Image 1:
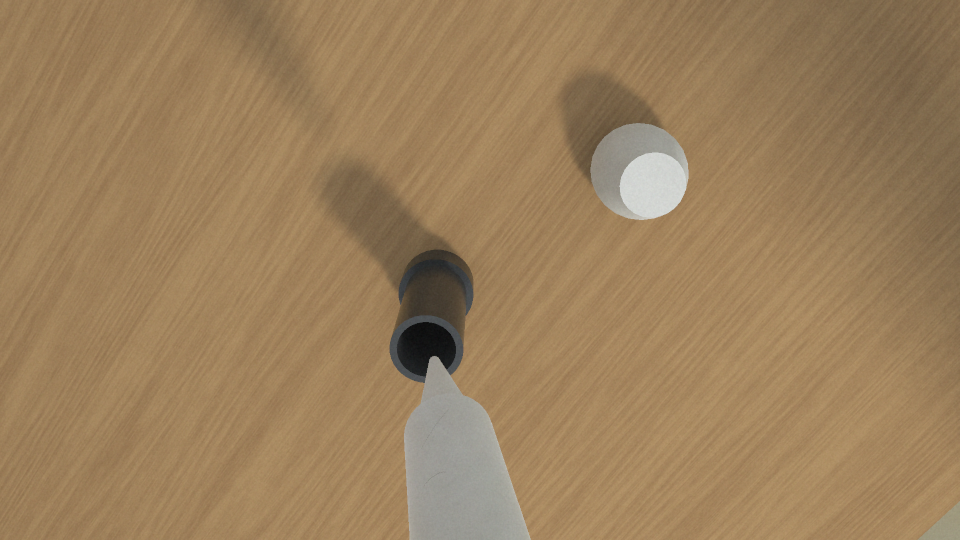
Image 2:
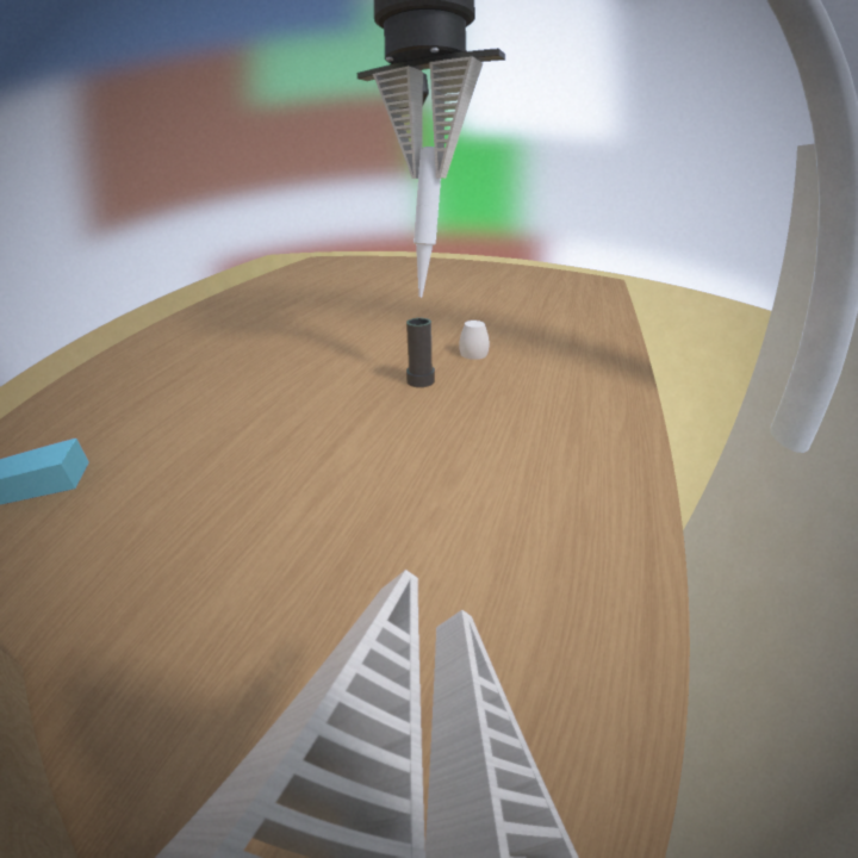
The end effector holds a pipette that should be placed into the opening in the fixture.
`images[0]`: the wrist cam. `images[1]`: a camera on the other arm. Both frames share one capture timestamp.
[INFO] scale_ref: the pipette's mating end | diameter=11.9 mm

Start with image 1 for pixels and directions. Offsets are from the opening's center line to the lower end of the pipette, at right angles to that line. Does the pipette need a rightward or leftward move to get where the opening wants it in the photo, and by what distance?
Leftward, 2.3 mm
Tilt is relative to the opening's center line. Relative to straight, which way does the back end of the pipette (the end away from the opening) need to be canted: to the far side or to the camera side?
Far side
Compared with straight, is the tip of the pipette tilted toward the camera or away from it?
The tip is tilted 7° away from the camera.
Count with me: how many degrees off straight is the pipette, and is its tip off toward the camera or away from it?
7 degrees, away from the camera.
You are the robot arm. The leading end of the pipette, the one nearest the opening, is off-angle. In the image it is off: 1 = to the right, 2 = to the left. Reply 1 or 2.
2
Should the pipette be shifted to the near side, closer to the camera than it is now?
No
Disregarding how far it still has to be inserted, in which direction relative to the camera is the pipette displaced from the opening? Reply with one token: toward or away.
toward
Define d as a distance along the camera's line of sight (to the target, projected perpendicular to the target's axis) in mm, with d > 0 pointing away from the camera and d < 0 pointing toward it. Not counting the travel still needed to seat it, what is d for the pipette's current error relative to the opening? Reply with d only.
-5.6
